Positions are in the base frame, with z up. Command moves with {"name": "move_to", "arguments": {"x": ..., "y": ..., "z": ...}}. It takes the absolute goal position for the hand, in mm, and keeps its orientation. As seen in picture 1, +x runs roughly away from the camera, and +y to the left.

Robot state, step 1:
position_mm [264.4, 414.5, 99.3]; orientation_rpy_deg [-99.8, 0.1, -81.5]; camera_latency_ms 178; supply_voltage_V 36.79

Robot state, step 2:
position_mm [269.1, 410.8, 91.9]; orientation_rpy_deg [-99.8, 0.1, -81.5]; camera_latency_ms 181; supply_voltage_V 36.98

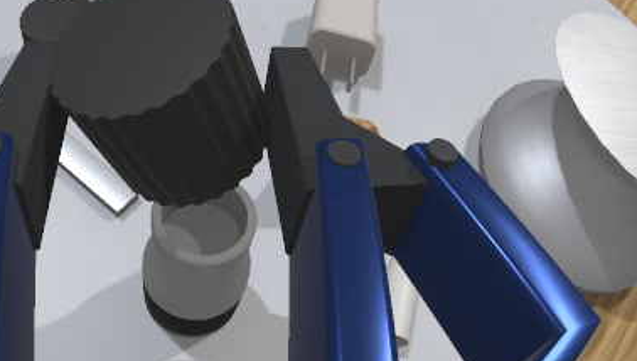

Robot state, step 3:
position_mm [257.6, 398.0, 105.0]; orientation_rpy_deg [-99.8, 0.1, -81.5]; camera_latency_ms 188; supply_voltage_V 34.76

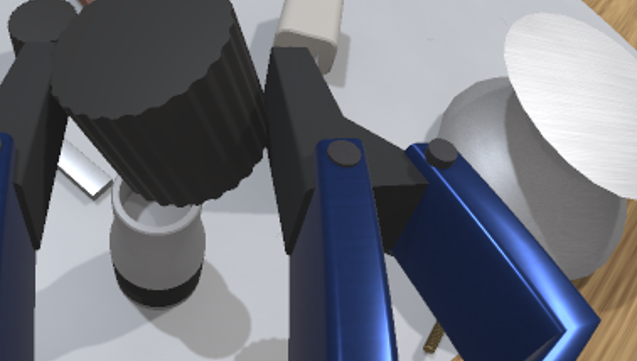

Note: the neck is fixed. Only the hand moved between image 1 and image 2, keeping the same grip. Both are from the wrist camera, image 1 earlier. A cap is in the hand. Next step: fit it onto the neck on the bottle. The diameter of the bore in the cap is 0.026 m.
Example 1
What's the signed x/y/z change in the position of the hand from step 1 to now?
[-6.8, -16.5, 5.7]
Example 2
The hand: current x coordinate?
257.6
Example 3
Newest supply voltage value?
34.76 V
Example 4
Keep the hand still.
{"name": "move_to", "arguments": {"x": 257.6, "y": 398.0, "z": 105.0}}
